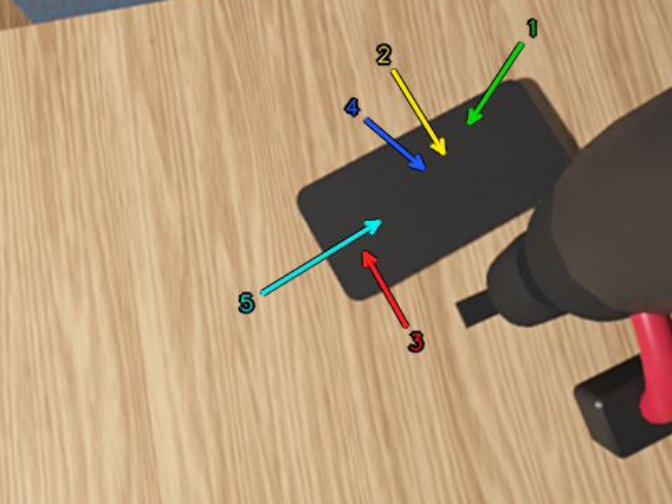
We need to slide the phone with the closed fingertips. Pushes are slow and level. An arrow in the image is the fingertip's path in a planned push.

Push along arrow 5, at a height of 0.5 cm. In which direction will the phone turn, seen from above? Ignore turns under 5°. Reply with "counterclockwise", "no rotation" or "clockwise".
no rotation
